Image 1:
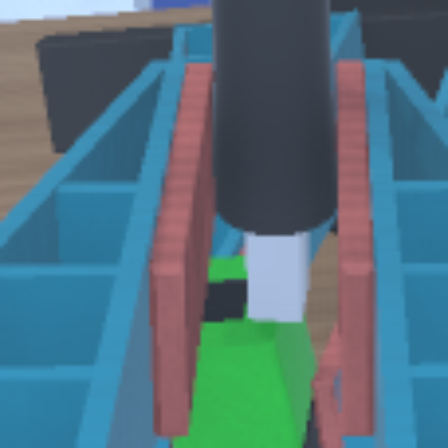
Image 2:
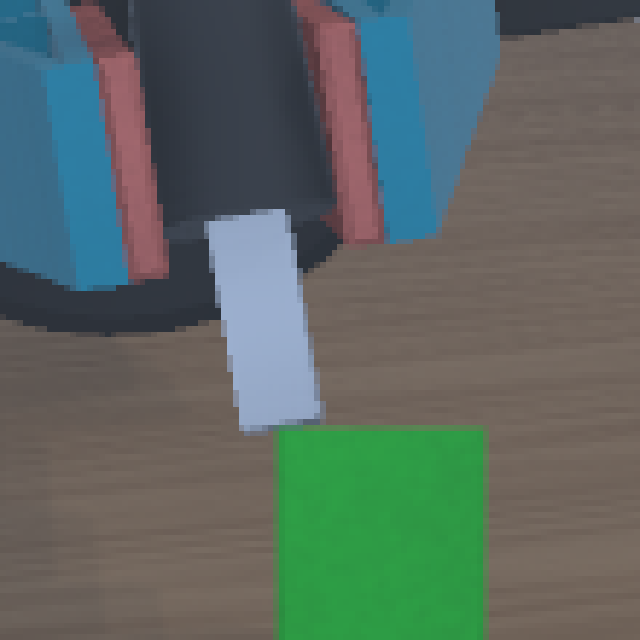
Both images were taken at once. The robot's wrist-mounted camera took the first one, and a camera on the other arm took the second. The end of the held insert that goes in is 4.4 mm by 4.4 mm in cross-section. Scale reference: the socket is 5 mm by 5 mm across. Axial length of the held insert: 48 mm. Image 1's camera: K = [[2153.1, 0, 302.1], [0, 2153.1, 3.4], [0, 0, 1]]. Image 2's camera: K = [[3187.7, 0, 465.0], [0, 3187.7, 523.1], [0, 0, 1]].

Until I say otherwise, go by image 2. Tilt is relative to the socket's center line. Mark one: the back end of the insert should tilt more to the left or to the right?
right

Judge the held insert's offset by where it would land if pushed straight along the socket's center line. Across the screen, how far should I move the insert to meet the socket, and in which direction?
5.5 mm to the right

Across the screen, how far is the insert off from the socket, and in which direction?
5.5 mm to the left

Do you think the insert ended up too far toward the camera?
No
